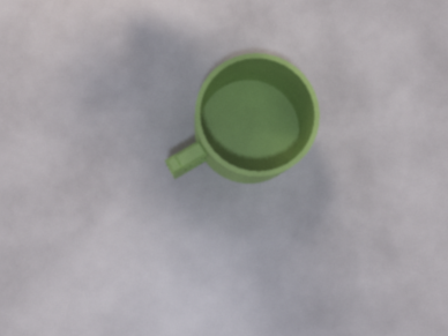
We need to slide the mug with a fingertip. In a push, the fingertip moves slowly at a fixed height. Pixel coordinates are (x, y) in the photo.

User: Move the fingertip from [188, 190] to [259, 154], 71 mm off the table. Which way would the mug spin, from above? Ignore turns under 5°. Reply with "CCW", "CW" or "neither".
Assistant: CCW
